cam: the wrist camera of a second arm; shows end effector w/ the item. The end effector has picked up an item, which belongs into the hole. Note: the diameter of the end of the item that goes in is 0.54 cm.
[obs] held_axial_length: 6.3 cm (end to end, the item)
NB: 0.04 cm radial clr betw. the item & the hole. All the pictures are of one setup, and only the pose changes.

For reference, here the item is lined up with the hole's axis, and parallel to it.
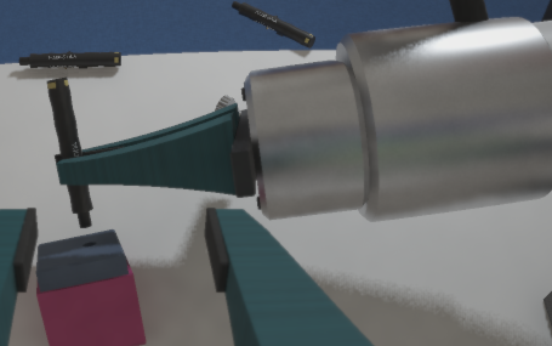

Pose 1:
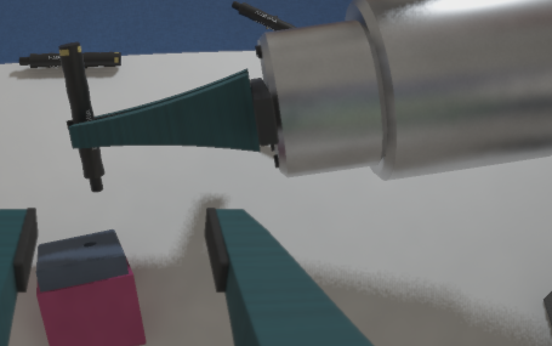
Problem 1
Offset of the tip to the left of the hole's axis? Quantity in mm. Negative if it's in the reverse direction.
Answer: -8
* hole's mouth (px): (89, 244)
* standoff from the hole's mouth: 22 mm

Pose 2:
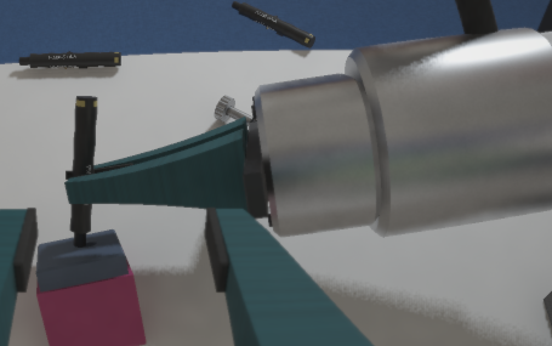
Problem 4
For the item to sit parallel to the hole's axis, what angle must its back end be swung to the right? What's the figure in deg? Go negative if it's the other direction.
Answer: -13
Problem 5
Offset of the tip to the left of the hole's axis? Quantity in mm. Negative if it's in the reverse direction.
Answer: 4
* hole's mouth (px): (89, 244)
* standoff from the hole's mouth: 1 mm

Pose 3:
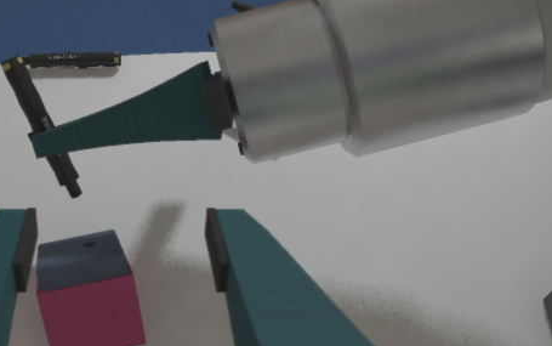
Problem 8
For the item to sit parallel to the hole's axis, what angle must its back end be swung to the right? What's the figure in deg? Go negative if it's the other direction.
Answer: 15
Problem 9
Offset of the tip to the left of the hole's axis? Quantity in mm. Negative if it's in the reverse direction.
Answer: 1
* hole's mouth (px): (89, 244)
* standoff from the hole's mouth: 22 mm

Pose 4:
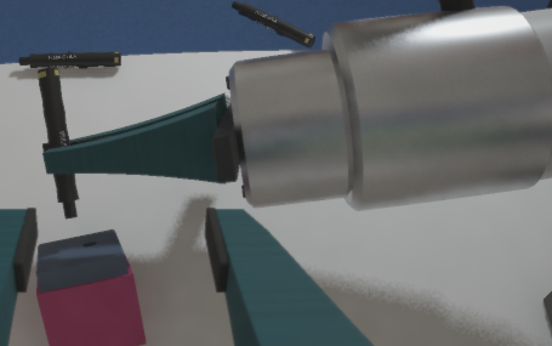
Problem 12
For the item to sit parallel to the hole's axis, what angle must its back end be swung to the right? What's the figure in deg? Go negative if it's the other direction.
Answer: -2
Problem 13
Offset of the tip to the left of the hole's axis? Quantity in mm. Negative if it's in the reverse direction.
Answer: 5
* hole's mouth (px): (89, 244)
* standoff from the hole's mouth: 13 mm

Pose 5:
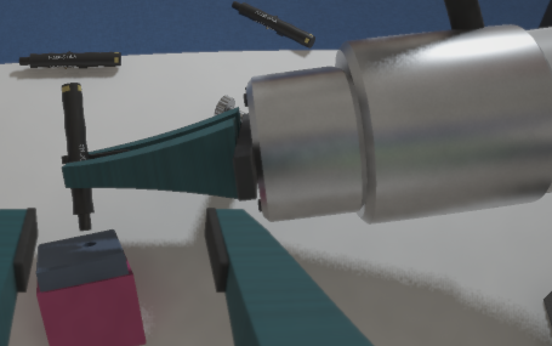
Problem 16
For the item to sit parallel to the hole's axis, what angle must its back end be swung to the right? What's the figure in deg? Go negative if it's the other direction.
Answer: -6
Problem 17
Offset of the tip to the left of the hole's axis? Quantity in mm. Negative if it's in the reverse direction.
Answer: 0
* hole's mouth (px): (89, 244)
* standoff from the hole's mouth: 7 mm

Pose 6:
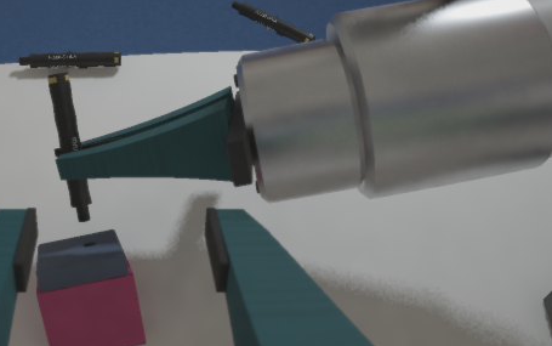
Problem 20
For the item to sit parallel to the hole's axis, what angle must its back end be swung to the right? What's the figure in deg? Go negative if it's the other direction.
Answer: -1
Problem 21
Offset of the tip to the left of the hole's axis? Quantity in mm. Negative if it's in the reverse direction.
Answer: 0
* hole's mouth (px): (89, 244)
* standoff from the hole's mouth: 10 mm

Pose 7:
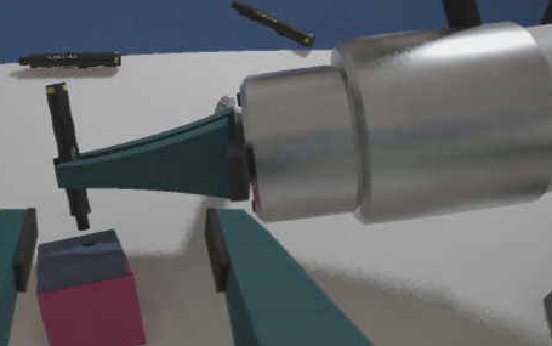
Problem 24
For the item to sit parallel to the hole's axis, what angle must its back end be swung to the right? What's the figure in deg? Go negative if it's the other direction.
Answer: 0
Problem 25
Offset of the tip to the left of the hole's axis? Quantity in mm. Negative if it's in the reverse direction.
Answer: 1
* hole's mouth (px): (89, 244)
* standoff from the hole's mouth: 6 mm
